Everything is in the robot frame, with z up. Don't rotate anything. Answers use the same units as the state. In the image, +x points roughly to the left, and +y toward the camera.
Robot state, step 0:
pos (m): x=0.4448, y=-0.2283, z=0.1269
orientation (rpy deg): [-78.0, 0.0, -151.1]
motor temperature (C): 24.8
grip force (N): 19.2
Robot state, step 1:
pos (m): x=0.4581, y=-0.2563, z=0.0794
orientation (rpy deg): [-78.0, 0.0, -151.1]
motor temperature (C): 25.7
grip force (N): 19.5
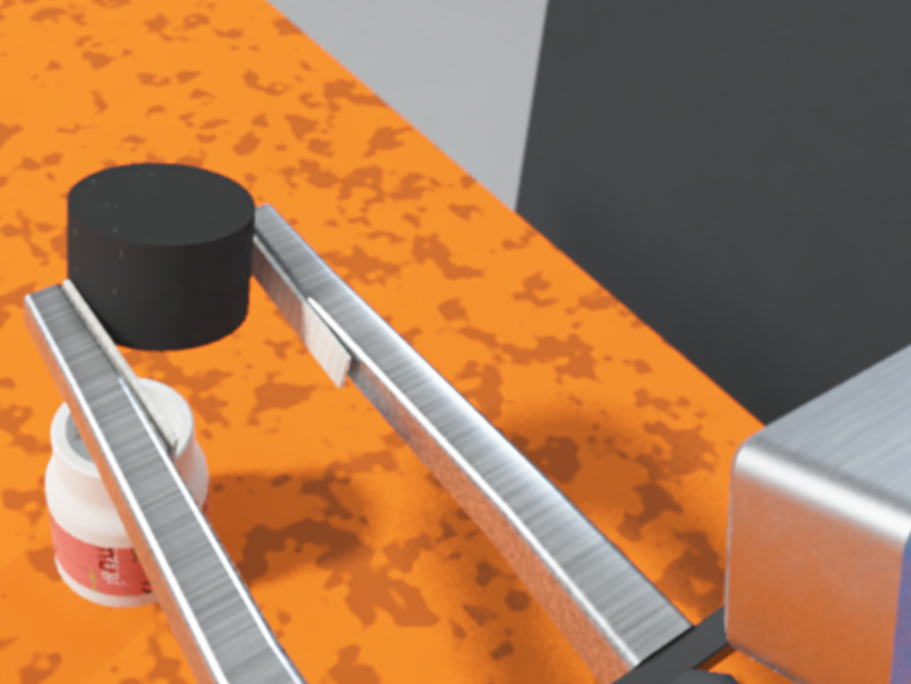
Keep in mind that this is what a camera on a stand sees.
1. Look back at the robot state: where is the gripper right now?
x=0.4581, y=-0.2563, z=0.0794
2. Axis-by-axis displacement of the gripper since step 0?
x=0.0133, y=-0.0280, z=-0.0475
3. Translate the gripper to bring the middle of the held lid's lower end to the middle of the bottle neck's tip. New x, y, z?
x=0.4669, y=-0.2543, z=0.0478
